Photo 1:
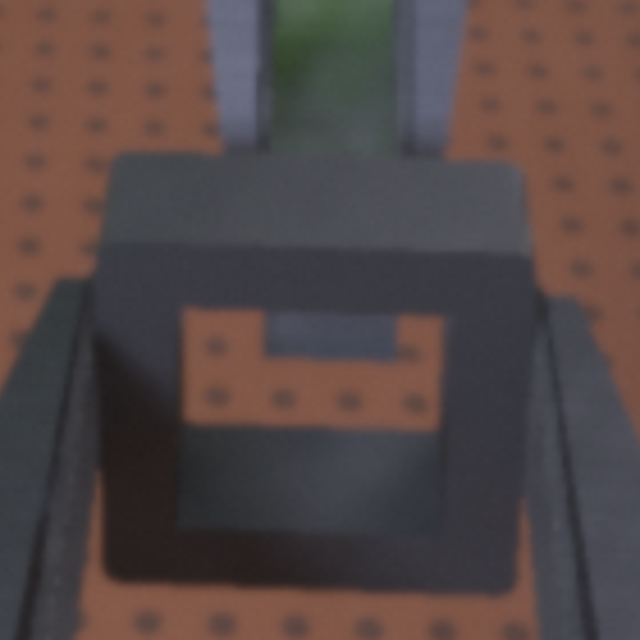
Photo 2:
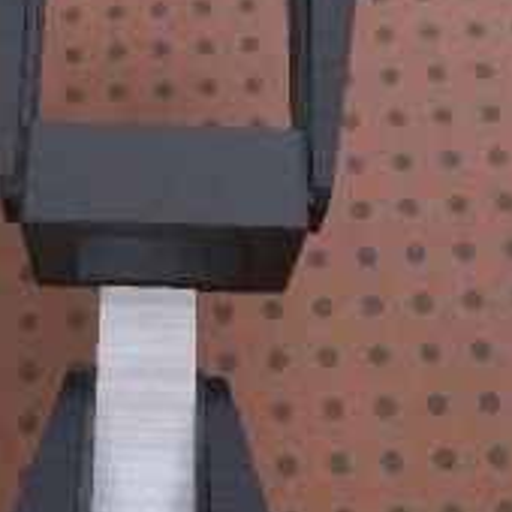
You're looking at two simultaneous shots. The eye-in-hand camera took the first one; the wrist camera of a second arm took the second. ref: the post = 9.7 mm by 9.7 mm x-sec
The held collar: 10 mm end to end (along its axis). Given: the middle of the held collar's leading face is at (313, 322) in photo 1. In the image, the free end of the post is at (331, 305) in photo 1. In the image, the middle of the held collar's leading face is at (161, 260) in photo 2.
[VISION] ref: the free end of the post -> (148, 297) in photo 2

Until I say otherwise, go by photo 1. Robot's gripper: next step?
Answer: It's lined up and straight, so slide it straight on.
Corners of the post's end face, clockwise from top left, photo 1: (264, 247), (401, 251), (397, 363), (263, 358)
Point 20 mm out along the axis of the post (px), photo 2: (152, 114)
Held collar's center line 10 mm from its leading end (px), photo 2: (162, 167)
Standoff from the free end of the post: 3.6 mm
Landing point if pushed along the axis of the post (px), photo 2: (160, 295)
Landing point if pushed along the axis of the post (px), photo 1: (314, 289)
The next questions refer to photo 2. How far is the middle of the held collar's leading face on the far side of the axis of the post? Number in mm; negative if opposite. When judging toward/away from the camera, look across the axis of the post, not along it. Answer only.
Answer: -1.3
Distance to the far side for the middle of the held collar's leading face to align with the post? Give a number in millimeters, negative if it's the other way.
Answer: 1.3
